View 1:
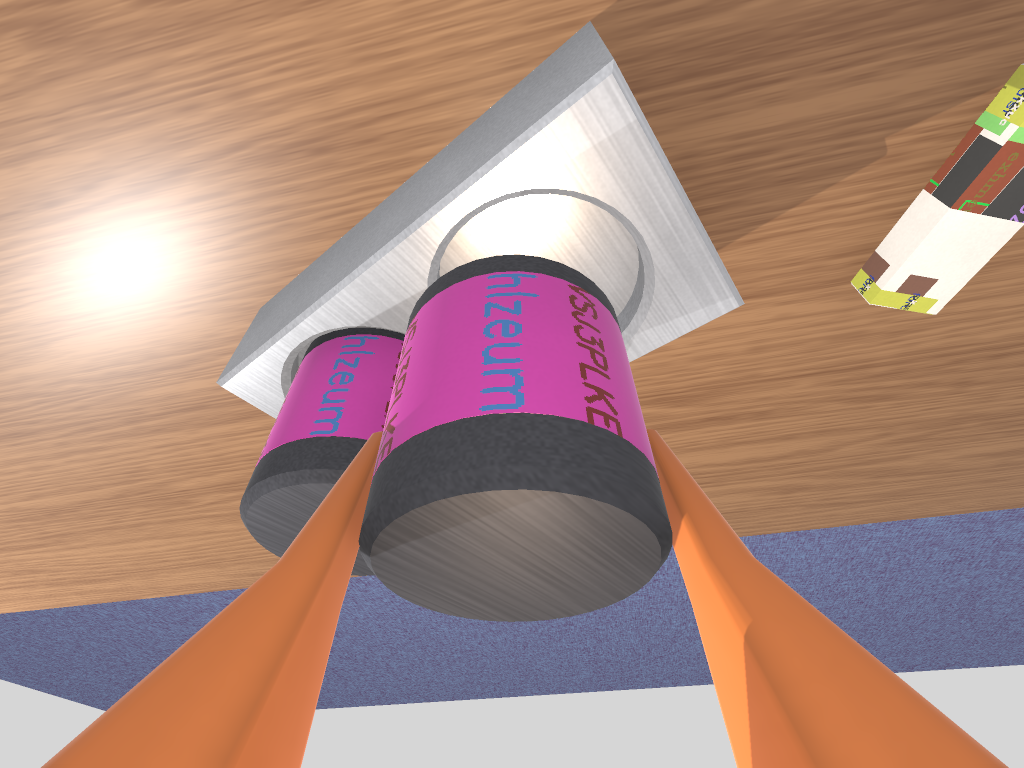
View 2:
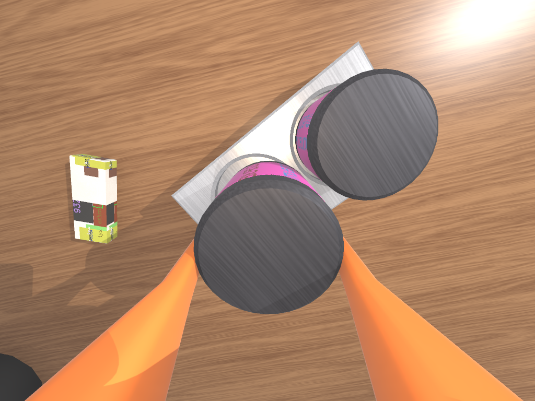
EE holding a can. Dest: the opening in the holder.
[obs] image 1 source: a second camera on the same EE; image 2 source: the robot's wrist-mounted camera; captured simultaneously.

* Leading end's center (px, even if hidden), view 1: (513, 342)
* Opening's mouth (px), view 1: (540, 299)
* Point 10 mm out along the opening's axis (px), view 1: (542, 325)
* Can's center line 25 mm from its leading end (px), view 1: (514, 429)
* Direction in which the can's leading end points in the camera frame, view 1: [-0.01, -0.71, 0.71]
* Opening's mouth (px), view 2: (256, 200)
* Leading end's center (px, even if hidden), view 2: (268, 204)
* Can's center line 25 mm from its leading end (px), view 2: (268, 223)
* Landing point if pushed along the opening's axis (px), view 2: (268, 197)
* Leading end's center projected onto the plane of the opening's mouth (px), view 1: (512, 305)
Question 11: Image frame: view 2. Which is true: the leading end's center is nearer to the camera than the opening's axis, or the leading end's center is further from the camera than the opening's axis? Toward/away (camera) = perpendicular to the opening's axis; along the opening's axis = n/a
Nearer
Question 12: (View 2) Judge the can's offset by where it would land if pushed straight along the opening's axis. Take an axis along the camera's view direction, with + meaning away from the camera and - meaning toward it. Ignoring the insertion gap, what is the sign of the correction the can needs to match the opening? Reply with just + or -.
+
